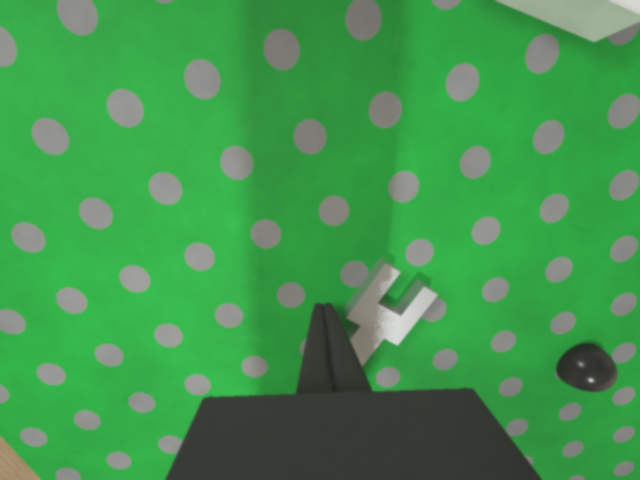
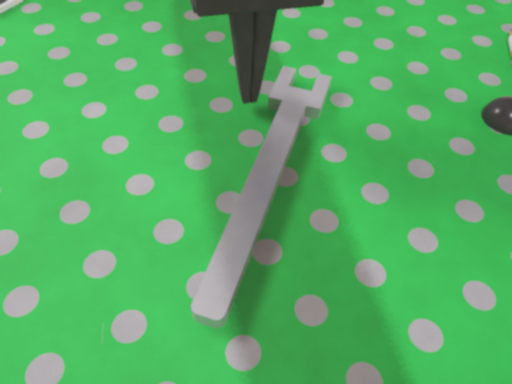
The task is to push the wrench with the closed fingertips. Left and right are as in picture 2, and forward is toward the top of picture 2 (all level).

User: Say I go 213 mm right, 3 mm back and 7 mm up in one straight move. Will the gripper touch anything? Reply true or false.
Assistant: true
